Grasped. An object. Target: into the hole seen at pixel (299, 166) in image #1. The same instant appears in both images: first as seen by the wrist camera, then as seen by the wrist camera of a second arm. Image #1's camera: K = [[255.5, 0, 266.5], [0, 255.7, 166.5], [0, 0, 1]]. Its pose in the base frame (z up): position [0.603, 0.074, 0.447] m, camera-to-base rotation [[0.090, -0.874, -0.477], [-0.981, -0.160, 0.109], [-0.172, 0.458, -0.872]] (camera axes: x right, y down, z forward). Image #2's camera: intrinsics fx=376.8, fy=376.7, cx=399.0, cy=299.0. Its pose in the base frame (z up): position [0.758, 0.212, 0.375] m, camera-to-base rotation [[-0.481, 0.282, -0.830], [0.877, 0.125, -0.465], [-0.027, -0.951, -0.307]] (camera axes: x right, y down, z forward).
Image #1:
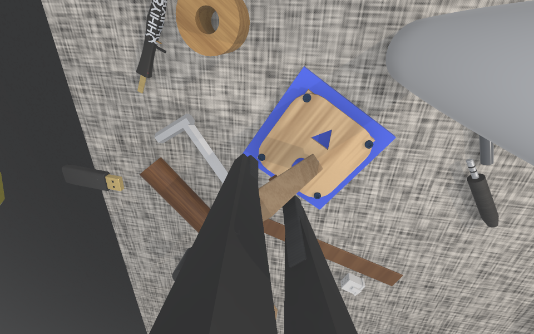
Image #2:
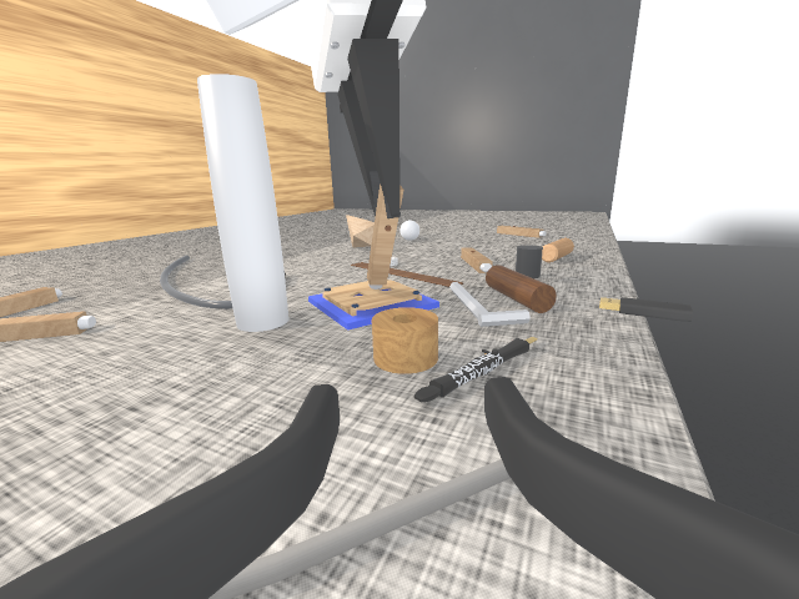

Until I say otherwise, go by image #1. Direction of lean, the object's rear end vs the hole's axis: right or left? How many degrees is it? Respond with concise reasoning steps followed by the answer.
Tip at (312, 164)
50 mm back along its center line: (281, 188)
If it were straight, that would be at (310, 211)
The difference has a component of 31.3 px left
At about 2.11 px/mm, that's 31.3 / 2.11 = 14.8 mm
Its rear end leans asin(14.8 / 50) = 17° that way, so its tip points right
=> 17 degrees left

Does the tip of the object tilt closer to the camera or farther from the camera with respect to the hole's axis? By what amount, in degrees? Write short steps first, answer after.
Tip at (312, 164)
50 mm back along its center line: (281, 188)
If it were straight, that would be at (310, 211)
The difference has a component of 16.4 px closer to the camera
At about 1.73 px/mm, that's 16.4 / 1.73 = 9.5 mm
Its rear end leans asin(9.5 / 50) = 11° that way, so its tip points farther from the camera
=> 11 degrees farther

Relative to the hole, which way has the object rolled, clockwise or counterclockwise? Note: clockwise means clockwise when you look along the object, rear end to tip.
Clockwise

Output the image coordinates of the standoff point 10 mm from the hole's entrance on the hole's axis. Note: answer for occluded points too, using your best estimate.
(298, 173)

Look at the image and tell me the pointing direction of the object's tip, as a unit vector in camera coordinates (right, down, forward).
[0.45, -0.24, 0.86]

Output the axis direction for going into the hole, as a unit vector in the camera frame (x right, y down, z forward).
[0.17, -0.46, 0.87]

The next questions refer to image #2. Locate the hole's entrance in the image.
(386, 288)

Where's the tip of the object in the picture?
(375, 286)

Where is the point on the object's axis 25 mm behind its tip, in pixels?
(380, 258)

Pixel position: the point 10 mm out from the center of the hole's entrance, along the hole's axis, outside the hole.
(386, 275)

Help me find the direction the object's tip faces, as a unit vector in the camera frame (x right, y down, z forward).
[-0.17, 0.81, 0.57]

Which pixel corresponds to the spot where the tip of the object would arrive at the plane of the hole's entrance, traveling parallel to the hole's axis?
(375, 288)

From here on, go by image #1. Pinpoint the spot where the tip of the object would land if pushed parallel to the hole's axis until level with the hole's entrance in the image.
(312, 163)
